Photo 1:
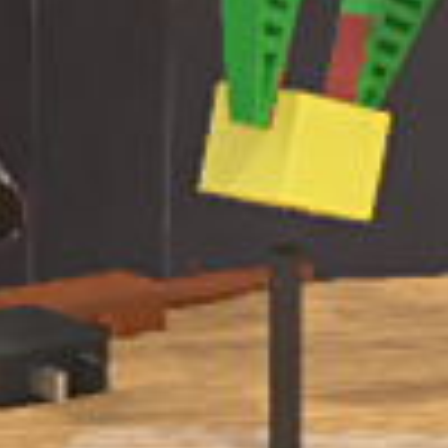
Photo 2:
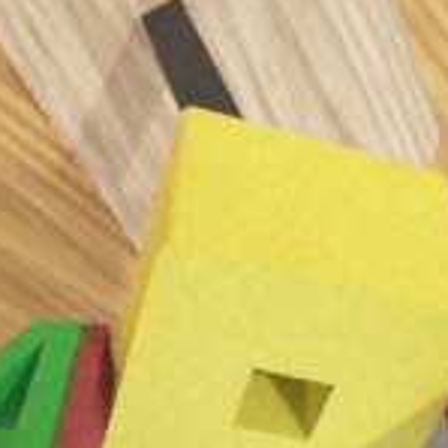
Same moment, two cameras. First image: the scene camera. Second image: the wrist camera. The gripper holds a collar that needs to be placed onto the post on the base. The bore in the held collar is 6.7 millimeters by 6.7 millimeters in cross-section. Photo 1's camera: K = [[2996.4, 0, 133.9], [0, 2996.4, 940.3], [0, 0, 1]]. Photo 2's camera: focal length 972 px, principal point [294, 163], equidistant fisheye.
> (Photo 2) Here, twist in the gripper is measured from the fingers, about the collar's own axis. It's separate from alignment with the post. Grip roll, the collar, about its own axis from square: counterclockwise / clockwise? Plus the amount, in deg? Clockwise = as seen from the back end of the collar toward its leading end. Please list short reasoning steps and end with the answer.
Across its leading end, its midline runs from [148, 218] to [400, 280]
Square in the fingers, that would run from [145, 252] to [408, 247]
So it's rolled about 18° clockwise
Final answer: Clockwise, 18 deg
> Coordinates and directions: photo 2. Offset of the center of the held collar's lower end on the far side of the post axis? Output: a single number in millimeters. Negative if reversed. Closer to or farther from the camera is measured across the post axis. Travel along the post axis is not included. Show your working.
Photo 2: leading end at [277, 250], post at [253, 200]
Photo 1: leading end at [284, 205], post at [285, 247]
Let g be the gap along the axis, d the offset away from photo 2's camera, and s the offset to the right in photo 2
s ≈ 0.0 mm
In photo 2 it looks 5.4 mm out along the axis: 0.63 g + 0.78 d = 5.4
In photo 1 it looks 8.2 mm out along the axis: 0.98 g + 0.04 d - 0.2 s = 8.2
Solving: g = 8.4 mm, d = 0.2 mm
Final answer: 0.2
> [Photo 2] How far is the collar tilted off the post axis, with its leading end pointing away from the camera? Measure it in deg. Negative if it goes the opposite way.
9
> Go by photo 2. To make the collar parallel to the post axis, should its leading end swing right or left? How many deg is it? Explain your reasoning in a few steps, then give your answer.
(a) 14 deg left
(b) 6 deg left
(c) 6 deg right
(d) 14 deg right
Leading end at [277, 250]
20 mm back along its center line: [281, 395]
If it were straight, that would be at [349, 398]
The difference has a component of 59.1 px left
At about 12.33 px/mm, that's 59.1 / 12.33 = 4.8 mm
Its back end leans asin(4.8 / 20) = 14° that way, so its leading end points right
Final answer: a
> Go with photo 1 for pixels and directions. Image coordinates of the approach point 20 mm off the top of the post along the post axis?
[285, 147]
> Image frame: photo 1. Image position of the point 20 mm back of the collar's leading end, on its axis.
[303, 104]
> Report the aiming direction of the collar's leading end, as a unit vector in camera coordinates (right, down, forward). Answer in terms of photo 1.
[-0.18, 0.96, 0.22]
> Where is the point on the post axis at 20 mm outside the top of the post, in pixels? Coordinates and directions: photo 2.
[315, 329]
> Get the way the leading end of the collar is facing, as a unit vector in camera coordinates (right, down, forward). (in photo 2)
[-0.03, -0.51, 0.86]
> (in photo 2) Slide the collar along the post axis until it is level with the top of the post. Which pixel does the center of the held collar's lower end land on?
[253, 201]
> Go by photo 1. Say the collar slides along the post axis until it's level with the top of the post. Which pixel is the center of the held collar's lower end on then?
[284, 247]
